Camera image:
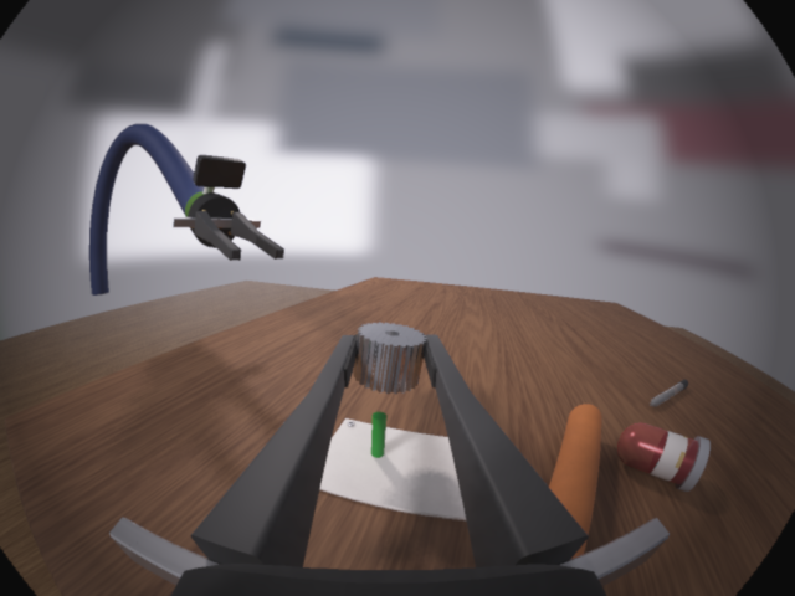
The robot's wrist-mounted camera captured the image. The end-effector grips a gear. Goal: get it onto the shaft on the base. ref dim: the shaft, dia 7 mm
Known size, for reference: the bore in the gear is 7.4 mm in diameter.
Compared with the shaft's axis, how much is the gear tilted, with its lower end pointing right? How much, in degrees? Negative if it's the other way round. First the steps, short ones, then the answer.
Lower end at (386, 377)
20 mm back along its center line: (391, 339)
If it were straight, that would be at (388, 339)
The difference has a component of 3.3 px right
At about 2.14 px/mm, that's 3.3 / 2.14 = 1.5 mm
Its upper end leans asin(1.5 / 20) = 4° that way, so its lower end points left
Answer: -4
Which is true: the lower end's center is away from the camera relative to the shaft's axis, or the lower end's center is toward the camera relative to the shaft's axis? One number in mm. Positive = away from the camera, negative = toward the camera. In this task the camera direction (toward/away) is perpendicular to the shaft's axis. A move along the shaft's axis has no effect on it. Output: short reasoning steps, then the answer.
Lower end at (386, 377), shaft at (379, 415)
Gap along the axis ≈ 15.6 mm
Pushed straight on, it lands at (384, 403)
Its miss has a component of 12.6 px away from the camera
Scale that way ≈ 1.1 px/mm
Offset = 12.6 / 1.1 = 11.5 mm
Answer: +11.5
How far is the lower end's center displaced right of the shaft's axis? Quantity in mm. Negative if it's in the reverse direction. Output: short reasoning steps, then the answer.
Lower end at (386, 377), shaft at (379, 415)
Gap along the axis ≈ 15.6 mm
Pushed straight on, it lands at (384, 403)
Its miss has a component of 4.3 px right
Scale that way ≈ 2.02 px/mm
Offset = 4.3 / 2.02 = 2.1 mm
Answer: +2.1
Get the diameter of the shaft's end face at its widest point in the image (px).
15
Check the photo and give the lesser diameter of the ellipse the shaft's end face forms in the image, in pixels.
8
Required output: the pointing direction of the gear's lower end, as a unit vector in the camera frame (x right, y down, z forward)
[-0.13, 0.97, 0.19]
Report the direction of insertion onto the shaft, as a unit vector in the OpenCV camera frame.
[-0.05, 0.98, 0.19]
